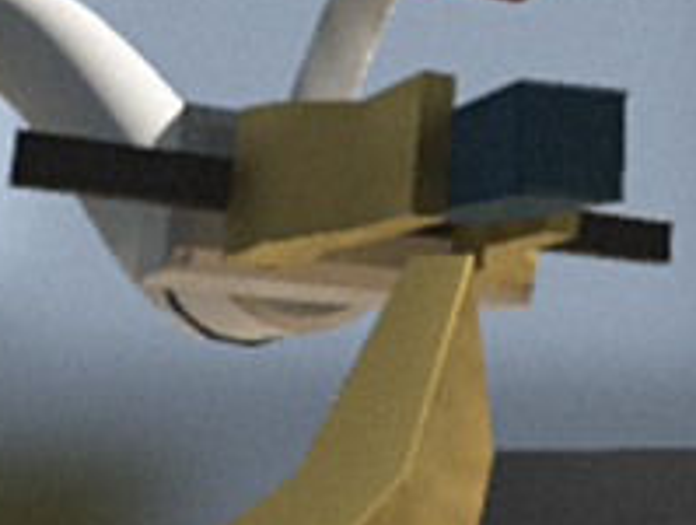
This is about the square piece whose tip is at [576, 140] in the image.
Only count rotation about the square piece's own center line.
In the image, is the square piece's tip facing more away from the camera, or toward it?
Toward
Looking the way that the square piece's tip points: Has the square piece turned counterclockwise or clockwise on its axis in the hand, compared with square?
Clockwise
